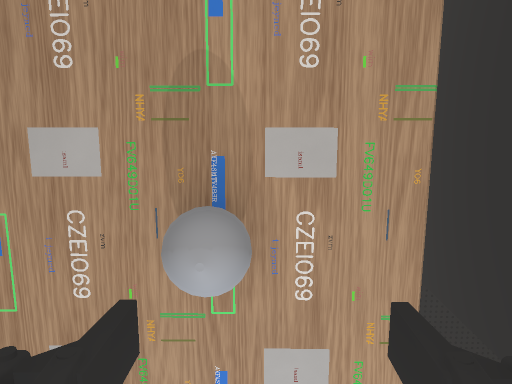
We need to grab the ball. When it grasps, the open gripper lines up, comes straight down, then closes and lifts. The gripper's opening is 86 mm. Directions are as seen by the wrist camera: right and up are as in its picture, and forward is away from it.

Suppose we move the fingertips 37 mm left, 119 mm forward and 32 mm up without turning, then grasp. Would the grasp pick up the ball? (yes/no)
no

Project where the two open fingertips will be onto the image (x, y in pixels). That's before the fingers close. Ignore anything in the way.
(139, 213) and (269, 214)

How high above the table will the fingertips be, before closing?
38 mm
